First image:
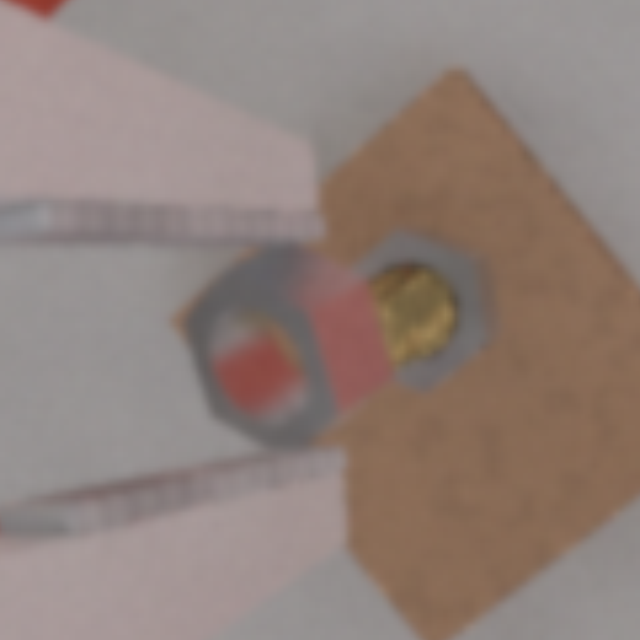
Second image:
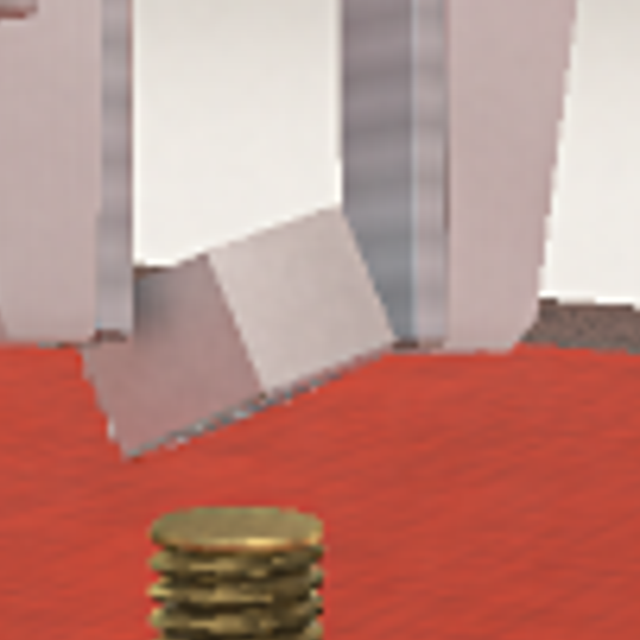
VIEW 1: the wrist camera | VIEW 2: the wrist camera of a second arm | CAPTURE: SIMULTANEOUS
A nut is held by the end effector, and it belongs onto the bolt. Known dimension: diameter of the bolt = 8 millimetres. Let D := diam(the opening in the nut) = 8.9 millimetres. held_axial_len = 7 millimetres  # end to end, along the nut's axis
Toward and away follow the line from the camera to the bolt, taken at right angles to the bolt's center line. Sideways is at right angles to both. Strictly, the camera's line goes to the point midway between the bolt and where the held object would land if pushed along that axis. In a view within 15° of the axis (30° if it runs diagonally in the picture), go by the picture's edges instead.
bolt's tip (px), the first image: (344, 339)
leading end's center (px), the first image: (316, 331)
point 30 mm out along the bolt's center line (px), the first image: (189, 406)
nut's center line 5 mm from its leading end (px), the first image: (273, 357)
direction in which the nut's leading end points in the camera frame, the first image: [0.52, -0.36, 0.78]
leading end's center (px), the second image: (259, 408)
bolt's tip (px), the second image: (237, 522)
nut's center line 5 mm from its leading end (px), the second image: (215, 304)
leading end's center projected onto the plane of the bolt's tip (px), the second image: (257, 517)
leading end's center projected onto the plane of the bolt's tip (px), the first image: (337, 323)
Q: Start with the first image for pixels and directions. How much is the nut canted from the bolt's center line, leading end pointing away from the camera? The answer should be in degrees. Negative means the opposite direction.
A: -25
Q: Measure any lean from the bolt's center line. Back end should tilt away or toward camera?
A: toward
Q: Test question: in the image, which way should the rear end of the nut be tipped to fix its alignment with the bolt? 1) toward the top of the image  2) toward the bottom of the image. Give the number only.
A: 1
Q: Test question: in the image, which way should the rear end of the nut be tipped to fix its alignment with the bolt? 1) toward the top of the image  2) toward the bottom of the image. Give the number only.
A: 1
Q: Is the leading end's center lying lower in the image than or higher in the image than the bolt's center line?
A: higher
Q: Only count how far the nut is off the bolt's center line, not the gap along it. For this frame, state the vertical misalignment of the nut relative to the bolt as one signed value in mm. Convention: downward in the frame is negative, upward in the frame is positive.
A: +1.4 mm
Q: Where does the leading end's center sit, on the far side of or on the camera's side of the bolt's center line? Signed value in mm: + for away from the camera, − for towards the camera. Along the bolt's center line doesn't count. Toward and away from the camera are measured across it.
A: 0.0
